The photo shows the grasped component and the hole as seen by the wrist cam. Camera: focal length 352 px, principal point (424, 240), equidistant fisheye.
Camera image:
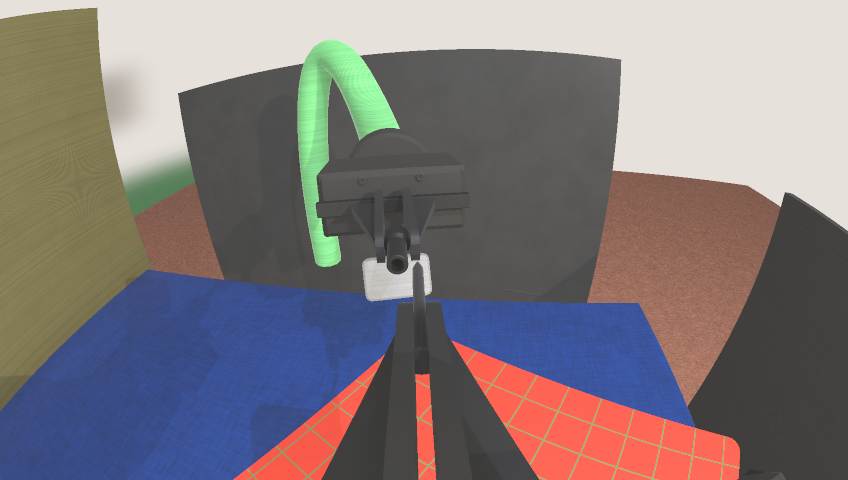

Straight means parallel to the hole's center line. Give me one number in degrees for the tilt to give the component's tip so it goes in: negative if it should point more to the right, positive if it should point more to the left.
+2°
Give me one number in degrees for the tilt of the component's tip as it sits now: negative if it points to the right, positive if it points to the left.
-2°
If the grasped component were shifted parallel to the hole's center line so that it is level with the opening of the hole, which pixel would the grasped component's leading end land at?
(415, 248)
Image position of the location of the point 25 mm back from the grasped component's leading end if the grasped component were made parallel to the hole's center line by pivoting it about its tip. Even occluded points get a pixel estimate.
(422, 300)
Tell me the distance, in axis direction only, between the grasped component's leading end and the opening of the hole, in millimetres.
11.2
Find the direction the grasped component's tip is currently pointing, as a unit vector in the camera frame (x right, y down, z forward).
[-0.04, -0.40, 0.92]
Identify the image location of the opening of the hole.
(397, 265)
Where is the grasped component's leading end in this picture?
(417, 261)
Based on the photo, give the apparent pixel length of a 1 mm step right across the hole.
2.6
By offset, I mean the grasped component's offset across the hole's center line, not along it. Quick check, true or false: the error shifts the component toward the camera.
True
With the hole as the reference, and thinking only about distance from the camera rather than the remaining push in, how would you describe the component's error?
Closer to the camera than the target
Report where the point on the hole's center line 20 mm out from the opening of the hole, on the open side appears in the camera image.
(398, 292)
